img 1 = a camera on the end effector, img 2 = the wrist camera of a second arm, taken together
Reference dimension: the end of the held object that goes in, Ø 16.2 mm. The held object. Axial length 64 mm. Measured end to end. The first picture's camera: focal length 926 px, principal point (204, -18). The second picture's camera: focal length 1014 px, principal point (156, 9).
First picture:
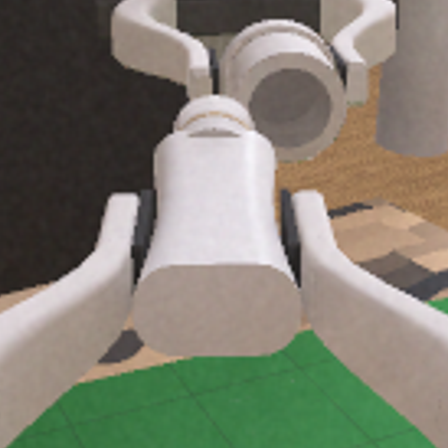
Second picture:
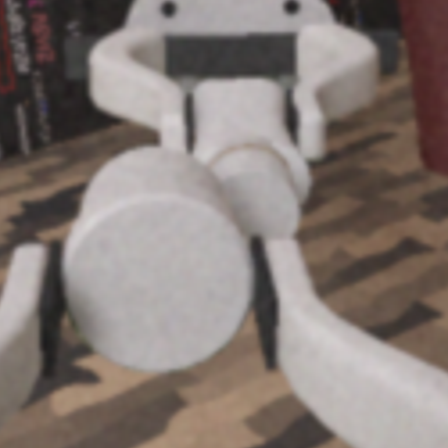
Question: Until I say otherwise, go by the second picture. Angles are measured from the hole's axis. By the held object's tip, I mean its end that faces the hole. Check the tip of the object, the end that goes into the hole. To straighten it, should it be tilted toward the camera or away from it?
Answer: Away from it
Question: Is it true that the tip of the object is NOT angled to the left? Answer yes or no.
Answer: no
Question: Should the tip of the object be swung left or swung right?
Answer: It should be swung right.
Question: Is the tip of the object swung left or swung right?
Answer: It's swung left.
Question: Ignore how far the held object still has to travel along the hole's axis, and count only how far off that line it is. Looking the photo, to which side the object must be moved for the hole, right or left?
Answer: Left
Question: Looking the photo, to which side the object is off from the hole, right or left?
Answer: Right
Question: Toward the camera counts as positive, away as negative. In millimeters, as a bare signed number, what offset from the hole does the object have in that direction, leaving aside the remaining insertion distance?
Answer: -4.4
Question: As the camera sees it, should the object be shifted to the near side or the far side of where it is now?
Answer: the near side
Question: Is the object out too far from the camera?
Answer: Yes
